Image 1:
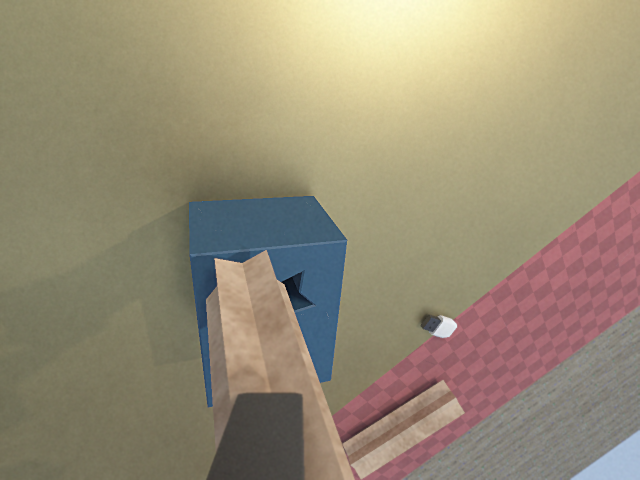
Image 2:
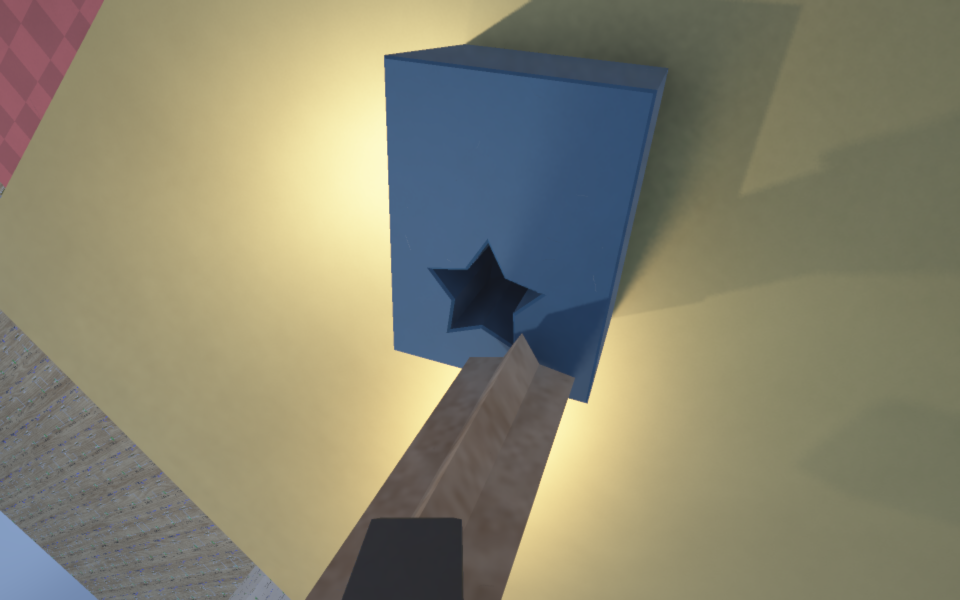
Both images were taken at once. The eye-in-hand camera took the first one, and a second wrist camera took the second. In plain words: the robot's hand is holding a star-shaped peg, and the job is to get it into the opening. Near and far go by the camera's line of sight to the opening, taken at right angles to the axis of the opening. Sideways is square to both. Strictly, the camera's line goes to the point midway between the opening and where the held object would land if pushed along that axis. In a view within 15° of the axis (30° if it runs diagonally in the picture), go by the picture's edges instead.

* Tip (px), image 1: (244, 281)
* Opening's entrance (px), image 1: (279, 301)
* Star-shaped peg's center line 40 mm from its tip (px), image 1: (261, 357)
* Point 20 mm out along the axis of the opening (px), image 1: (289, 330)
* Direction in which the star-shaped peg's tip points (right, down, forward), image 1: [-0.31, -0.50, 0.81]
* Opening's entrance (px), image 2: (483, 298)
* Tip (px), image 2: (520, 381)
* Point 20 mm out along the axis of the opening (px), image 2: (457, 333)
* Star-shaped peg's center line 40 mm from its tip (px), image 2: (471, 482)
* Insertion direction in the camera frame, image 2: [0.32, -0.47, 0.82]
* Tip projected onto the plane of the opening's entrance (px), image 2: (528, 364)
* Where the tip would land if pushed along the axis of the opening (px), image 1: (242, 269)
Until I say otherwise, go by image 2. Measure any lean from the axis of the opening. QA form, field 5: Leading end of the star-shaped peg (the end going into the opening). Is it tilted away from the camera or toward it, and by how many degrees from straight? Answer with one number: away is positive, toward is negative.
1.6°
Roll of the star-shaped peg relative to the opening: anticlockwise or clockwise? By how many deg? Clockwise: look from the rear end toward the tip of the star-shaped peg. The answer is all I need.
Anticlockwise, 4.7 degrees
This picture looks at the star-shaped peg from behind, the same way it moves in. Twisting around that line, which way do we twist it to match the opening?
Clockwise.
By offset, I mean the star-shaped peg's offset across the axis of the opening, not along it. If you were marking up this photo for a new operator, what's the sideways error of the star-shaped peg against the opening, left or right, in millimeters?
Right, 21.7 mm
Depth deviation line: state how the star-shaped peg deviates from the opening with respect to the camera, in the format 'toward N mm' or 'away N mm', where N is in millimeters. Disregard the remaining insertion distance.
away 12.4 mm
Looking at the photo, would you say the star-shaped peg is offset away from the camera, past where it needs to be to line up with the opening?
Yes
